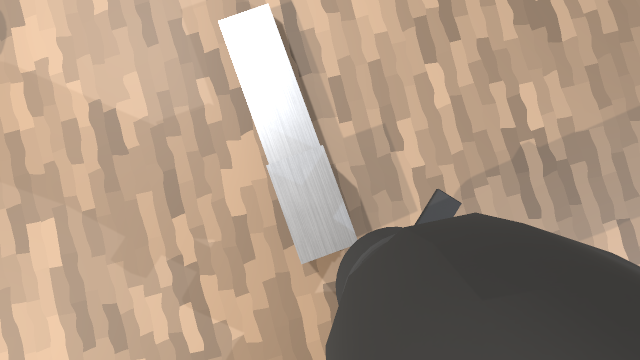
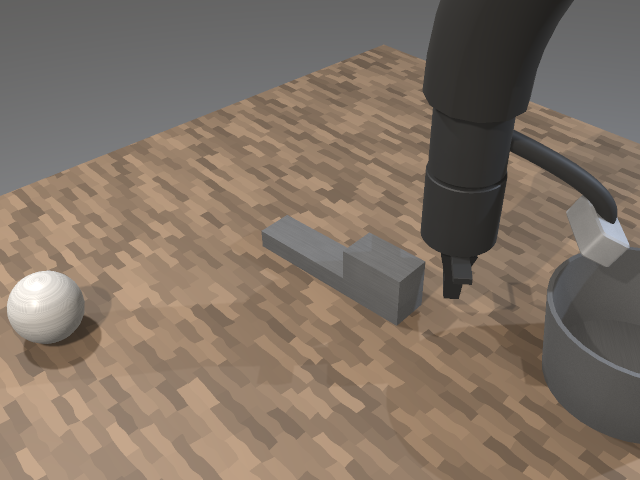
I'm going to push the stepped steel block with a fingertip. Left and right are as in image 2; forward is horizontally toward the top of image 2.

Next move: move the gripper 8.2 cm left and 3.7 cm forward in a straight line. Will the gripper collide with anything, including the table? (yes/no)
yes
